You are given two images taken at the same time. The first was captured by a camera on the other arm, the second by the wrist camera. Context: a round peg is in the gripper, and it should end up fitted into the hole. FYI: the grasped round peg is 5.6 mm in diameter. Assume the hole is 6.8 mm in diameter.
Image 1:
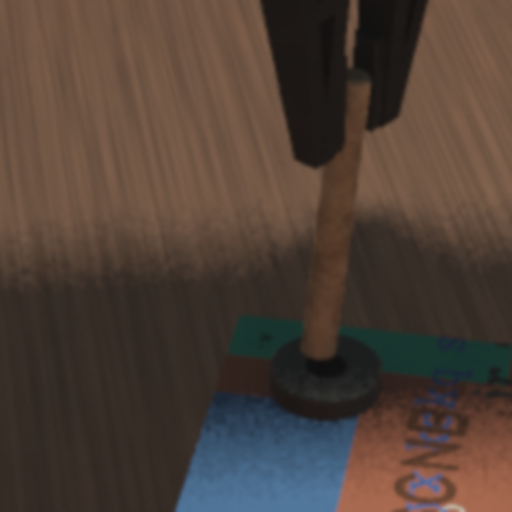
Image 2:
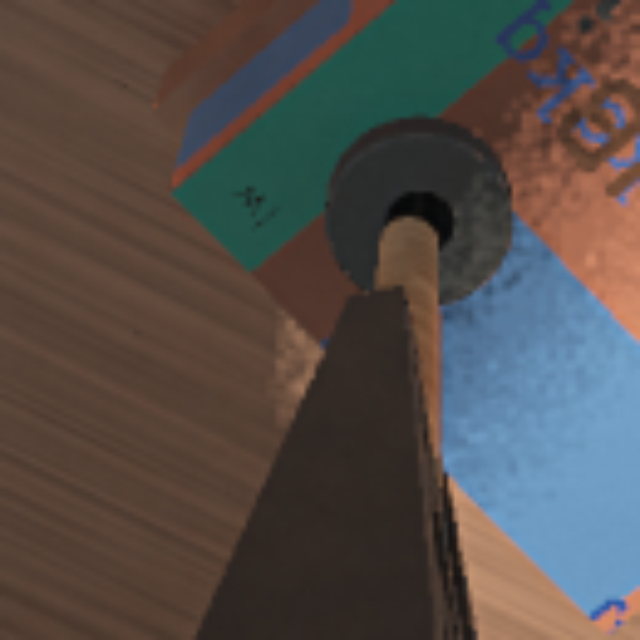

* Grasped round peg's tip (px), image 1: (318, 352)
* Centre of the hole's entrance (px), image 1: (326, 365)
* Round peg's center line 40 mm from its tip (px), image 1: (347, 115)
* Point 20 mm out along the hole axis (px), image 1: (330, 259)
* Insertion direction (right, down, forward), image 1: [-0.01, 0.68, 0.74]
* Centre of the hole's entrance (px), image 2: (419, 223)
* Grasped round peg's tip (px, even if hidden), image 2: (409, 244)
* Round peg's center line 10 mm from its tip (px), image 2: (407, 283)
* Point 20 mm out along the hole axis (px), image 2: (422, 330)
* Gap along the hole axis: 2.4 mm
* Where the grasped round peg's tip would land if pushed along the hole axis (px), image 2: (408, 233)
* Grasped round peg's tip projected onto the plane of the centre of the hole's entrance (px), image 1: (317, 364)
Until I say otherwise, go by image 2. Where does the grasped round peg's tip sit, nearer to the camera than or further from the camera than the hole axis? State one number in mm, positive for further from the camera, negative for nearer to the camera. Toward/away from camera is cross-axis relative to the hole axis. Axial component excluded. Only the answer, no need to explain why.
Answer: 1.0
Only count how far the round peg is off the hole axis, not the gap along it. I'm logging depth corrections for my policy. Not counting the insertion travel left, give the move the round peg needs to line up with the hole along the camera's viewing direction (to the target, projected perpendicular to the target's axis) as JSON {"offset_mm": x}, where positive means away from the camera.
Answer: {"offset_mm": -1.0}
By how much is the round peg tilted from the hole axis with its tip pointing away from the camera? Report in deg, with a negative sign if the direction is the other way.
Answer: 7
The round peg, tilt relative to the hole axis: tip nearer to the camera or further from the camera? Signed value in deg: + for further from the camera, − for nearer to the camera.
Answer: 7
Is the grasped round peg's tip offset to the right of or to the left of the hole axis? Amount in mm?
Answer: Left, 1.0 mm
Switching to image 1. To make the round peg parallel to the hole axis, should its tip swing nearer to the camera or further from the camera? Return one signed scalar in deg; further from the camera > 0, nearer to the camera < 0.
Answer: 5
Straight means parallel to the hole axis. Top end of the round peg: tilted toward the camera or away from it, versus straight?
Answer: Away
